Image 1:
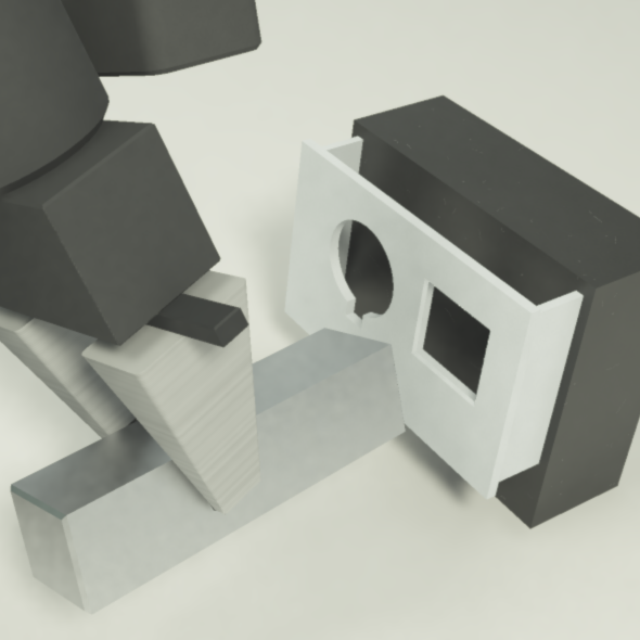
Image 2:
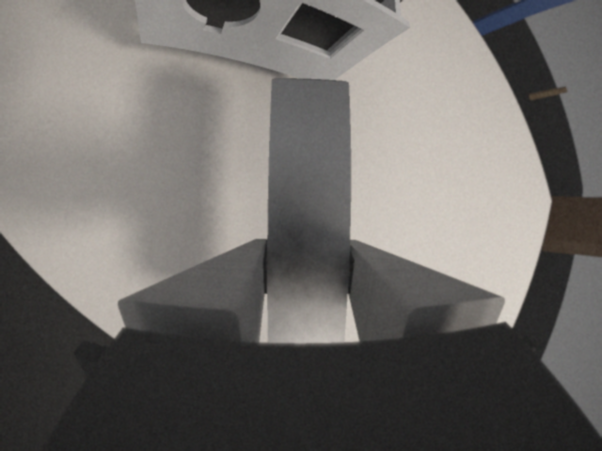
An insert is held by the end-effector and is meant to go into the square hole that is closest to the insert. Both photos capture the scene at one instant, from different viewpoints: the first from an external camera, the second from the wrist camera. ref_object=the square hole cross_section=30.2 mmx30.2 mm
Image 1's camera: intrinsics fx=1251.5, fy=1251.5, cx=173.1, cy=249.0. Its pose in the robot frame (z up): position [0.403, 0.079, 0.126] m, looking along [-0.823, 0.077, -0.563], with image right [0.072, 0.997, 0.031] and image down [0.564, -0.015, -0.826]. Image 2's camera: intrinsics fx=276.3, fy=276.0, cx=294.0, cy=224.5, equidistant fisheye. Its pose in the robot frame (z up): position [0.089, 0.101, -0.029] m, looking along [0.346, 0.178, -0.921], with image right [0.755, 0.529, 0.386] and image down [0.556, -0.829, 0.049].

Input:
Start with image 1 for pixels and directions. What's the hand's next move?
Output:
Swing the insert's back end 5.6° toward the top of the picture and 5.1° further from the camera, pivoting on its tip. Twist it 21.8° clockwise, as seen from its back end. Move the insert 1 mm toward the top of the picture and 1 mm nearer to the camera. Then slide it straight in.
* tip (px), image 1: [366, 377]
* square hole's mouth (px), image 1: [449, 342]
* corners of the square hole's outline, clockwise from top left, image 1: [426, 282], [488, 331], [472, 403], [413, 352]
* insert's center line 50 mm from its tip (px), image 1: [249, 440]
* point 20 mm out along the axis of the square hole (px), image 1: [402, 360]
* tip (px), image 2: [308, 92]
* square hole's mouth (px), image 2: [317, 33]
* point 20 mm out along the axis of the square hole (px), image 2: [313, 65]
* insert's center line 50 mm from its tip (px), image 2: [307, 206]
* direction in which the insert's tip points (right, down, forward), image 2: [0.02, -1.00, -0.05]
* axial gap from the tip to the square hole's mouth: 35 mm
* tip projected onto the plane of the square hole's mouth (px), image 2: [316, 34]
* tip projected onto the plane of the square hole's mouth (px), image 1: [449, 345]
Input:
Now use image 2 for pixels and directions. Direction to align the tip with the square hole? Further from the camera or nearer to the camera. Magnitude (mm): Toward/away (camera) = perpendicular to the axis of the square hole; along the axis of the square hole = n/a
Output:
nearer, 1 mm
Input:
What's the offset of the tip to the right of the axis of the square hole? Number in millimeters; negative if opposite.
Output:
0
